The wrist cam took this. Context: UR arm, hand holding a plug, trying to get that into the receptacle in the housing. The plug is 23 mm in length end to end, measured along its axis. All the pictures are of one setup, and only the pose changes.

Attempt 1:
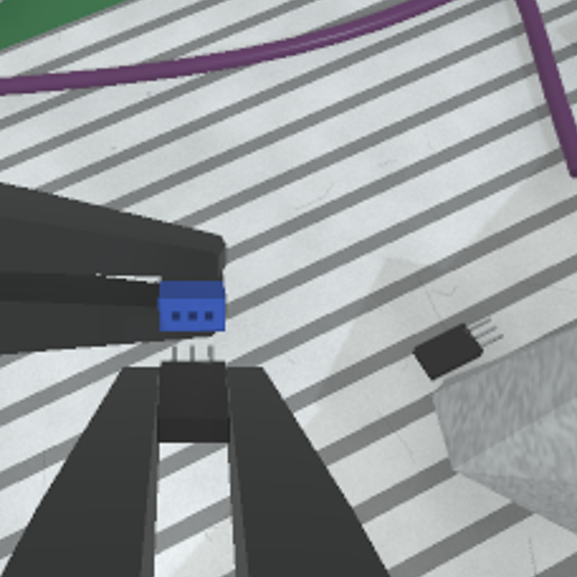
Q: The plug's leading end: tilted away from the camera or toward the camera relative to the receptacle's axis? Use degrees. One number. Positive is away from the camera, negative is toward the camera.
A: 0

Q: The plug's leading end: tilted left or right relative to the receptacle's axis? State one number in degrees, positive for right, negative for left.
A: 0

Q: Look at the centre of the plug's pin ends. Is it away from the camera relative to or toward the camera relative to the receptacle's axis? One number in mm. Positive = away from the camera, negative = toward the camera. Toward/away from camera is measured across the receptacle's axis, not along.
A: 0.0

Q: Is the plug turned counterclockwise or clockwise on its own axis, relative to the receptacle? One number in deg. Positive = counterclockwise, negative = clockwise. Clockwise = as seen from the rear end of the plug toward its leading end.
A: 0

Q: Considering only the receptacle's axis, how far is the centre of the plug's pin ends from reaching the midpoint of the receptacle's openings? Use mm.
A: 11.5 mm

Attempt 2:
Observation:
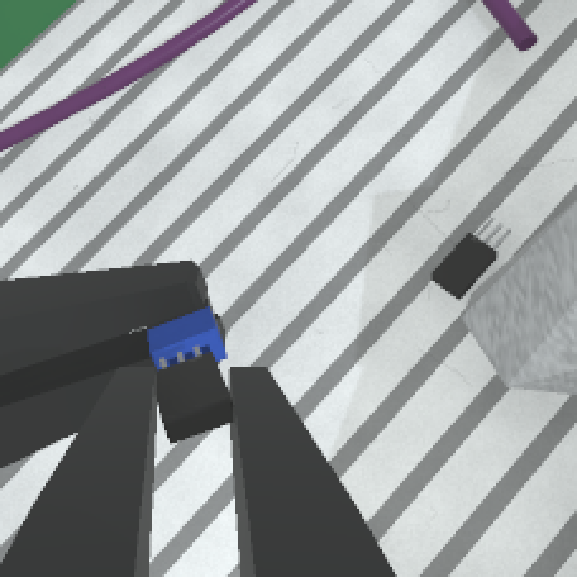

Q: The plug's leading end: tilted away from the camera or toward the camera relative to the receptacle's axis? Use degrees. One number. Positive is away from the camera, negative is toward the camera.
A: 6

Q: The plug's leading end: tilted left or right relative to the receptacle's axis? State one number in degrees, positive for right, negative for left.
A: -2

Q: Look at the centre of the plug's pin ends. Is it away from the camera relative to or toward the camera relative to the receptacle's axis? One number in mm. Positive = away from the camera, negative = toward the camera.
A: -2.5

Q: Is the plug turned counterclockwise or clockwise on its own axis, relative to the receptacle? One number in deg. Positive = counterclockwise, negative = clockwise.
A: -3

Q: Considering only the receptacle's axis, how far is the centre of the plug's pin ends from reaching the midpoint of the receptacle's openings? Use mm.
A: 3.7 mm

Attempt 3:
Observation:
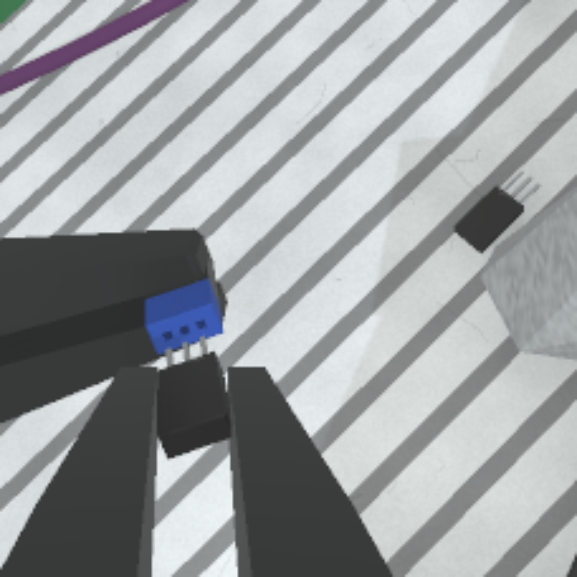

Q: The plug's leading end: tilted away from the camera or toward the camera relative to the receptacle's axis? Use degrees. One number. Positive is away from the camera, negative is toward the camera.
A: 3

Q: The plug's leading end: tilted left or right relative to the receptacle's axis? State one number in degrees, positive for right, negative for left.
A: -1

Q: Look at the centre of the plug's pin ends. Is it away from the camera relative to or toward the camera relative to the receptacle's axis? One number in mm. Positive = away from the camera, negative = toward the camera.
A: -0.1

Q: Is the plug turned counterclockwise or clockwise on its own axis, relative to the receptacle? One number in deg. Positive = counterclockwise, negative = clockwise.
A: 0

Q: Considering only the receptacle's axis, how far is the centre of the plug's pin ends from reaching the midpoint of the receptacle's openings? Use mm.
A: 4.1 mm

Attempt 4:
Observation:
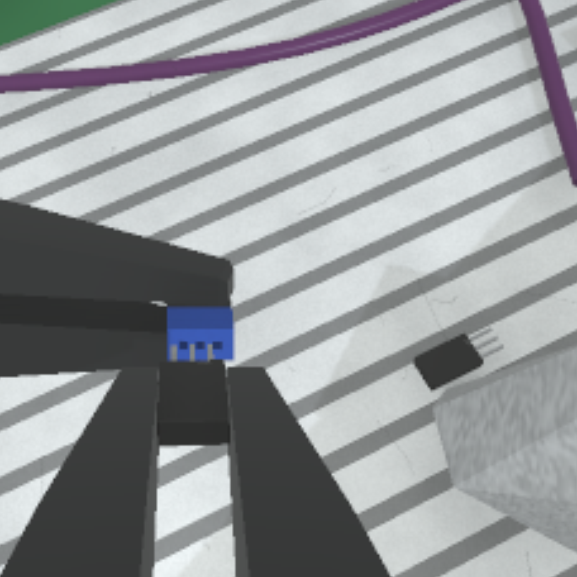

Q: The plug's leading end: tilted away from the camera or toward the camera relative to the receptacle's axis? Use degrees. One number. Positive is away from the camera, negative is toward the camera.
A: 0

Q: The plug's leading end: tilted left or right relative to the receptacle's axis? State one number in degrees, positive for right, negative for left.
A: 0

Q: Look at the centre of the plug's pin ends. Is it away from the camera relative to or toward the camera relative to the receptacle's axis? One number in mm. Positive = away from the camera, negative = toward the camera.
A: -4.3

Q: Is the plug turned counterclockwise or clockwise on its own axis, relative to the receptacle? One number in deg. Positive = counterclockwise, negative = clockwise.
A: 3

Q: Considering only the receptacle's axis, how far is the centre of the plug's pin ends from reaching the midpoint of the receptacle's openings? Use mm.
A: 9.1 mm

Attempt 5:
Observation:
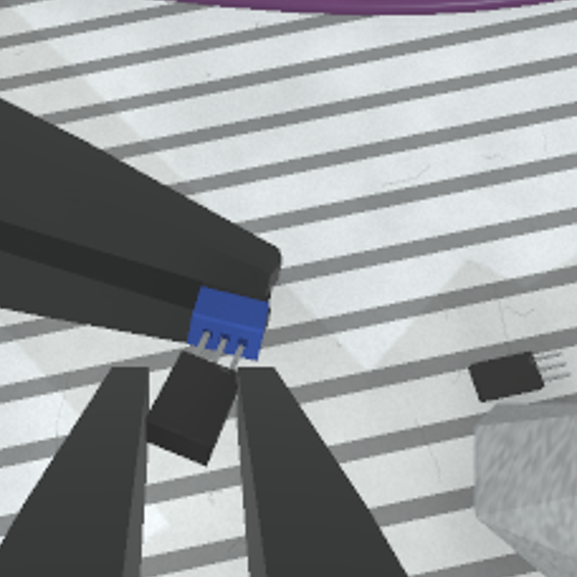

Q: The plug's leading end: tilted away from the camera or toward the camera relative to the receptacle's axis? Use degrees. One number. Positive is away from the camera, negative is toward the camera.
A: -4

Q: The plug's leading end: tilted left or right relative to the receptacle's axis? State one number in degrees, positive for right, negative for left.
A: 7

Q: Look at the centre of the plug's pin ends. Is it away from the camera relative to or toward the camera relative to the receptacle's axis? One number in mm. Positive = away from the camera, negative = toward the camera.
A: 0.1

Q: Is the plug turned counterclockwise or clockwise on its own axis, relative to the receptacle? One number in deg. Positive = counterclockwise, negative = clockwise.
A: -4

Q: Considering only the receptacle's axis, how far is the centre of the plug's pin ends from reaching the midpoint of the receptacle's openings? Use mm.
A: 0.5 mm

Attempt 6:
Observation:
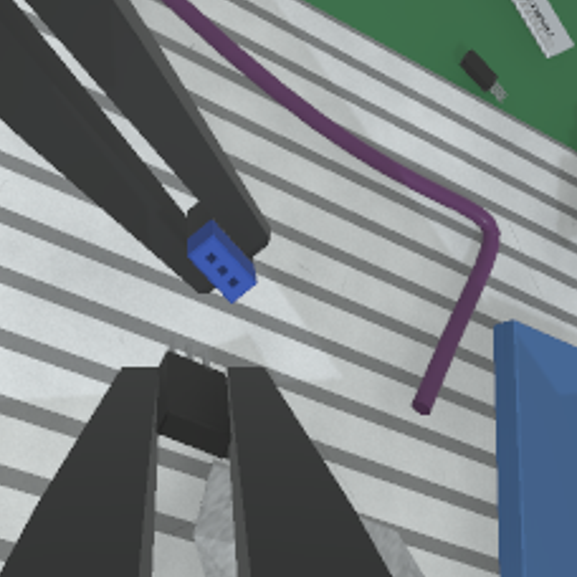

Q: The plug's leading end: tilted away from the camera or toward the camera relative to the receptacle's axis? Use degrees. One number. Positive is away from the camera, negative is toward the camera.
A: -3

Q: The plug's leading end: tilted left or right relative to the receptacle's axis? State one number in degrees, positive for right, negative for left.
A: -2

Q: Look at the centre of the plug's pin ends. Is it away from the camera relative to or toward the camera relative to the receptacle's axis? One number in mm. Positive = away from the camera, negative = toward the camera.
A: 7.0

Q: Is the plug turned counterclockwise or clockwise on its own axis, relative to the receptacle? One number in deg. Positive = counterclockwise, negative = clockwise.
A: 24

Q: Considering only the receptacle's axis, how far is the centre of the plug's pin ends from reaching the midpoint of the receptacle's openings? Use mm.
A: 10.9 mm

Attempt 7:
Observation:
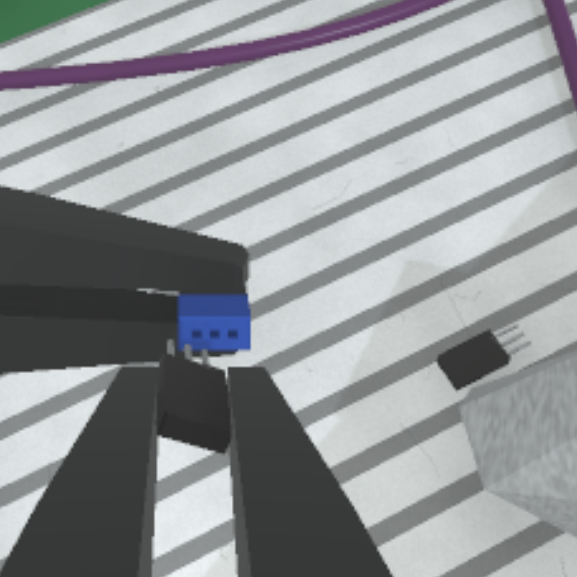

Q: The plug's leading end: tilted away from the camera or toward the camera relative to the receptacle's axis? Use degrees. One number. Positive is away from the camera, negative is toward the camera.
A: -1

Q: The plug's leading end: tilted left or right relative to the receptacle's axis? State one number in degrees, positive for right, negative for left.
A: -3

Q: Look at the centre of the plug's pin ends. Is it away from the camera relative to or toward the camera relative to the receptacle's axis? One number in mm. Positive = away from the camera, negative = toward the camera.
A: 1.6

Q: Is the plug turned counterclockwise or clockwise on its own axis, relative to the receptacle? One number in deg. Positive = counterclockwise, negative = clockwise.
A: -19

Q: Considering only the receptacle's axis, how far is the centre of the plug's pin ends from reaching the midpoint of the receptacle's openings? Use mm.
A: 0.3 mm
